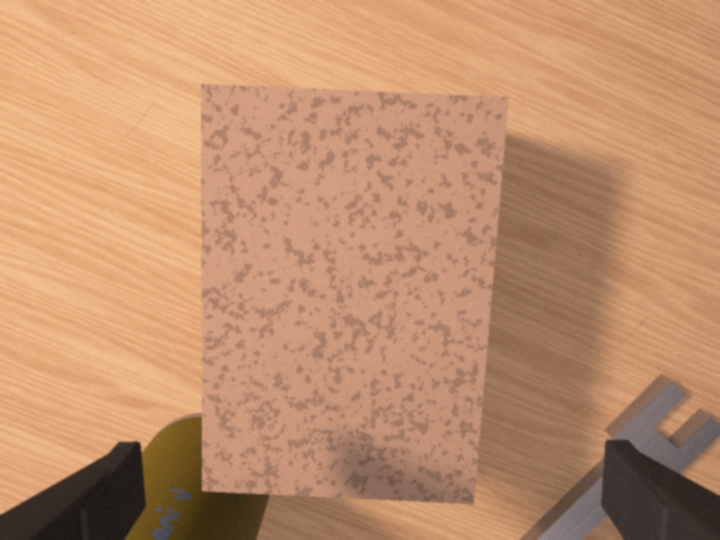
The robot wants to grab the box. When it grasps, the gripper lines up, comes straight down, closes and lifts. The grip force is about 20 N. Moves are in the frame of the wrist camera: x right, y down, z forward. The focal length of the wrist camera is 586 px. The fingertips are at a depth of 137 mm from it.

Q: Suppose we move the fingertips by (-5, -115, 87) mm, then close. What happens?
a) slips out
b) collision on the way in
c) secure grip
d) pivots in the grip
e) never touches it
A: c

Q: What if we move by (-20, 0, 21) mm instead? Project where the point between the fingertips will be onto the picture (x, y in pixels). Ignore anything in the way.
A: (295, 446)

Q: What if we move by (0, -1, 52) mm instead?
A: (368, 414)
